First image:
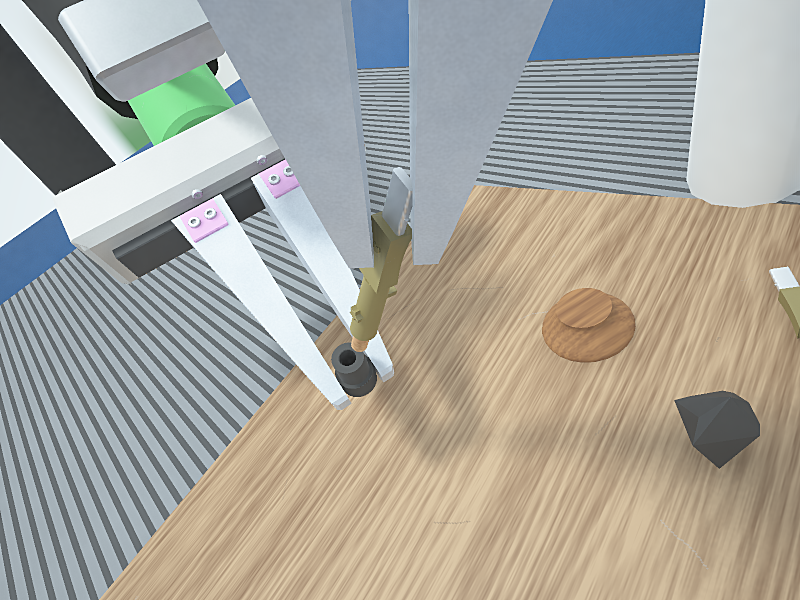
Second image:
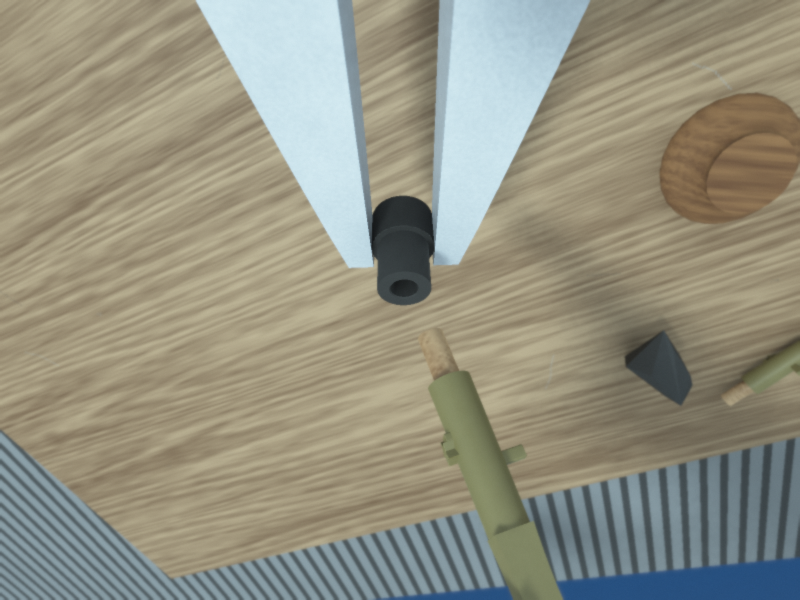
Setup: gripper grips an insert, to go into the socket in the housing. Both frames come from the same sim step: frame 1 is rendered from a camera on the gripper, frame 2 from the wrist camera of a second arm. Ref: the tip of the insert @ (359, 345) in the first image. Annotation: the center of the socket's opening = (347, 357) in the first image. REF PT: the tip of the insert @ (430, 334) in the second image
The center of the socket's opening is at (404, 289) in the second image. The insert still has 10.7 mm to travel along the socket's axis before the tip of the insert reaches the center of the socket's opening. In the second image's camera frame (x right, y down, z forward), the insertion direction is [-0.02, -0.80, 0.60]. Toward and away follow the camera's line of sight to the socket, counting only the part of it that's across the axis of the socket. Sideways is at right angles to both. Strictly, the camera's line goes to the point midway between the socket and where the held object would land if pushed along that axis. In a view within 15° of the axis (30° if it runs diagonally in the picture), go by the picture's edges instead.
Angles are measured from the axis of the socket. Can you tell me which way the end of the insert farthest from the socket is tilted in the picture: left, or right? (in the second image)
Right
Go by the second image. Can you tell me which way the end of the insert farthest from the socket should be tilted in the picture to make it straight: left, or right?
Left
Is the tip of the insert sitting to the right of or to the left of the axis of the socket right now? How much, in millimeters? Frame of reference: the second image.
5 mm right
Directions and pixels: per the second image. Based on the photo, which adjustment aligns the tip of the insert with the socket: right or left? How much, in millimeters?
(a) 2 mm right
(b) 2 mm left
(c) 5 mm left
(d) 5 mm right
c
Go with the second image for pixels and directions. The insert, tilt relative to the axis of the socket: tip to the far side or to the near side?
Near side
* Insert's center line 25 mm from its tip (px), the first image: (369, 309)
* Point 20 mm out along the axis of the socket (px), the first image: (336, 335)
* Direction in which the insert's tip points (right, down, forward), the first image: [-0.20, 0.54, 0.82]
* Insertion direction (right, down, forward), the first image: [0.11, 0.49, 0.87]
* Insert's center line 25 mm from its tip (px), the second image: (471, 438)
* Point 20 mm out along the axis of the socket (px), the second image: (406, 363)
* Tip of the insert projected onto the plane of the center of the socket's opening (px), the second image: (427, 297)
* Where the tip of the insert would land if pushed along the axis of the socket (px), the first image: (364, 356)
